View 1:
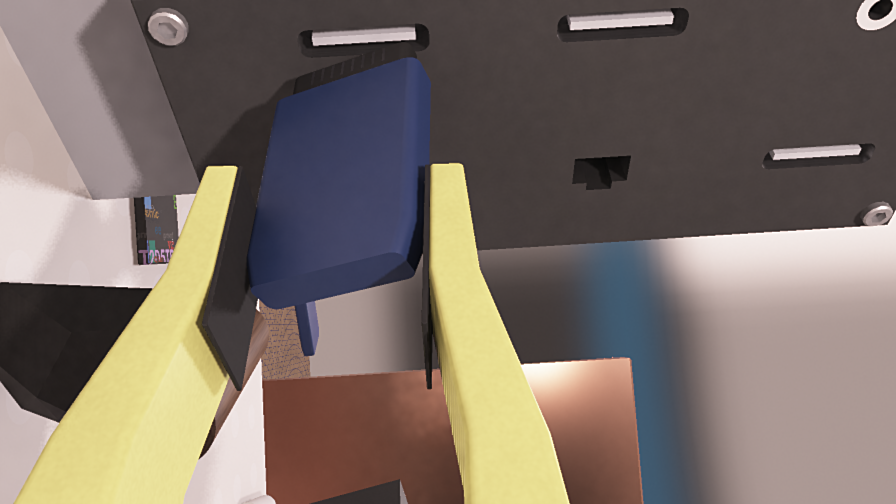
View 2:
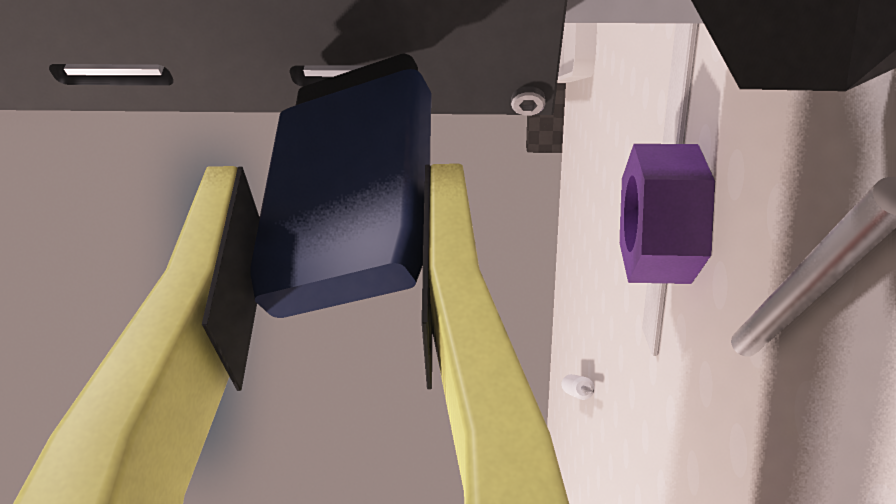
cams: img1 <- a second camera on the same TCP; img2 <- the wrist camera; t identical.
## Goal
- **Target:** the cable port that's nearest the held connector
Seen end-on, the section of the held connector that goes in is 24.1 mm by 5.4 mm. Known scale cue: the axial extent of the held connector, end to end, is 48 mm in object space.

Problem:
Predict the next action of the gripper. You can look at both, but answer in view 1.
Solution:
Swing the held connector's rear end 6.1° to the near side, pivoting on its tip. Turn it 19.8° clockwise, as seen from its rear end. Move the held connector 1.3 mm right and 3.6 mm to the near side. Then slide it straight in.

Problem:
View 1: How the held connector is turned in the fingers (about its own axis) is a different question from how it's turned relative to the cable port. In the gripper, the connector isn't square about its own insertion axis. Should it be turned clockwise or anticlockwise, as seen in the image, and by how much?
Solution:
clockwise, 21.0°

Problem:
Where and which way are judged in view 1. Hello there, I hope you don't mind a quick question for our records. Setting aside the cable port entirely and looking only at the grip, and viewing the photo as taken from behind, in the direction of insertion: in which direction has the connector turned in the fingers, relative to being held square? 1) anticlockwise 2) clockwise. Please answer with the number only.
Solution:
1

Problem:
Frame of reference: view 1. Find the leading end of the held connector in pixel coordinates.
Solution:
(355, 69)

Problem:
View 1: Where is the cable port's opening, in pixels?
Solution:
(363, 40)

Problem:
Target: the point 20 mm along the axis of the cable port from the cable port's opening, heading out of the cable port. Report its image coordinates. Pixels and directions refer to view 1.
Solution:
(360, 105)

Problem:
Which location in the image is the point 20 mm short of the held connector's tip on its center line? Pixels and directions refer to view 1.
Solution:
(346, 146)

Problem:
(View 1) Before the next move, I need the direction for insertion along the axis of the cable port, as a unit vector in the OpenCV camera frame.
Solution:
[-0.05, -0.73, 0.68]

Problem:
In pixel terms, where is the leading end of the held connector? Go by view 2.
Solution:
(357, 80)

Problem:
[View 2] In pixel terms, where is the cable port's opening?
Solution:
(352, 76)

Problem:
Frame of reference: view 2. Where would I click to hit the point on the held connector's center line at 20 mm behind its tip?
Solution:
(348, 156)

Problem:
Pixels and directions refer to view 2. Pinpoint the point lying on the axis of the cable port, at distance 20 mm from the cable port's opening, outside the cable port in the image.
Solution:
(340, 156)

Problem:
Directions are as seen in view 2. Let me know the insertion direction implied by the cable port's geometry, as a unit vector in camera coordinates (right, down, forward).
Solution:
[0.05, -0.85, 0.52]

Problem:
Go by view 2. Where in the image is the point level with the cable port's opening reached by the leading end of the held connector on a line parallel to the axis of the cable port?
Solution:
(359, 64)

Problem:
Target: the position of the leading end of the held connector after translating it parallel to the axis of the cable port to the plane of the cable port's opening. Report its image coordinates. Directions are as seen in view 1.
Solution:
(356, 56)

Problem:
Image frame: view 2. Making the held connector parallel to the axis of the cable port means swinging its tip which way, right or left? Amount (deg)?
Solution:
1.4° right
